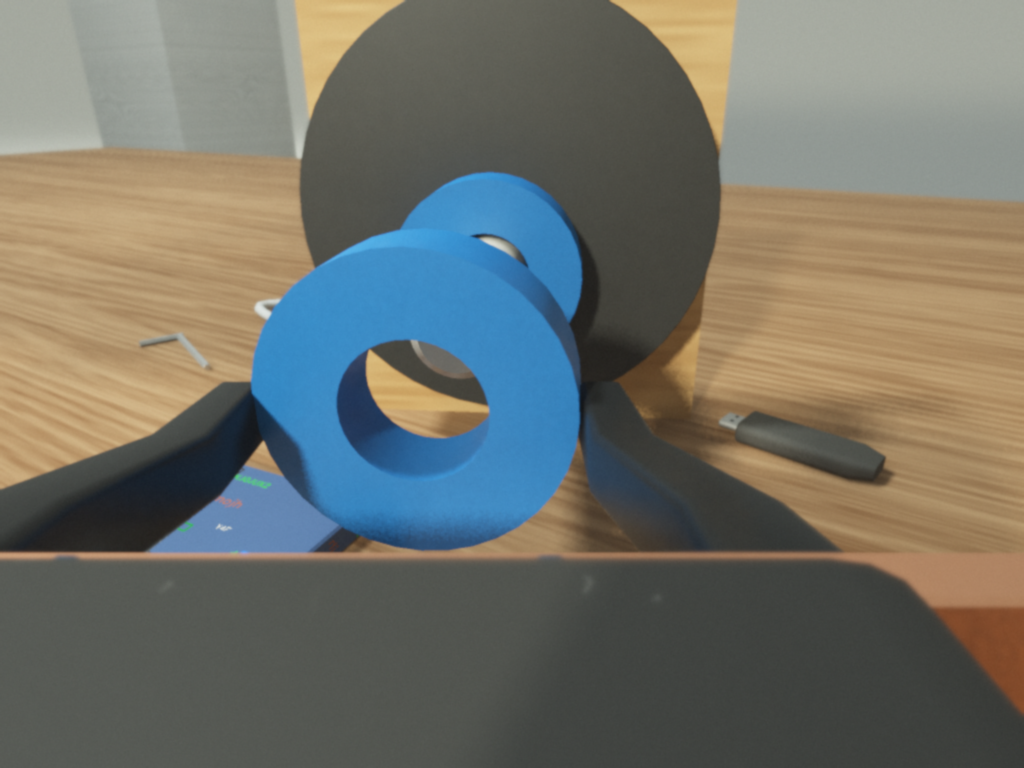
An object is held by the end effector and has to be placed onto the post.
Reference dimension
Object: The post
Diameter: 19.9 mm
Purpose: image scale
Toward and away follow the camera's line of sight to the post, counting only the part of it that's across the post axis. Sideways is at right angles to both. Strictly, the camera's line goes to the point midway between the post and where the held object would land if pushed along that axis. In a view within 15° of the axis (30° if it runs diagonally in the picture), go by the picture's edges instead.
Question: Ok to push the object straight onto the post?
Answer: Yes. It's lined up and straight, so guide it straight on.
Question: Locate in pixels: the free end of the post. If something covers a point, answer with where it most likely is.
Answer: [456, 336]
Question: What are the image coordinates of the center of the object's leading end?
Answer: [433, 376]
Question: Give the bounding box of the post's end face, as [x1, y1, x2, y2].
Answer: [416, 298, 495, 373]
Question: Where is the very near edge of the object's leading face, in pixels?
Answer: [499, 248]
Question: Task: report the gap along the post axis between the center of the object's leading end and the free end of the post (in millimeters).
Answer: 20.9
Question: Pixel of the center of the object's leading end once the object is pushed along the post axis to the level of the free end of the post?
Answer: [454, 335]
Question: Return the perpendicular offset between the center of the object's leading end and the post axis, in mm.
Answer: 0.4
